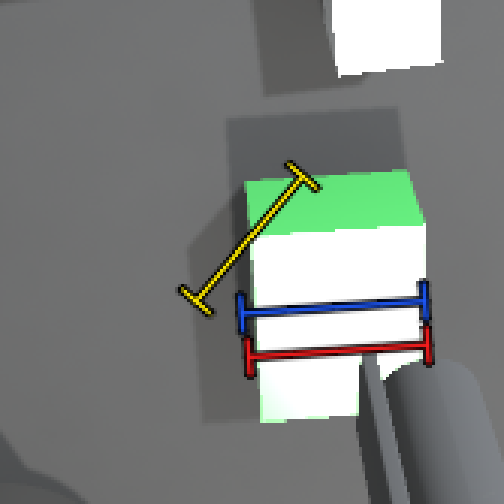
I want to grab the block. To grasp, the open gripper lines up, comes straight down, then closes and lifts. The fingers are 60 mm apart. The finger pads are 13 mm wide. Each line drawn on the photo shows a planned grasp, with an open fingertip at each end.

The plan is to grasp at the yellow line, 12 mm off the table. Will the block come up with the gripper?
No.
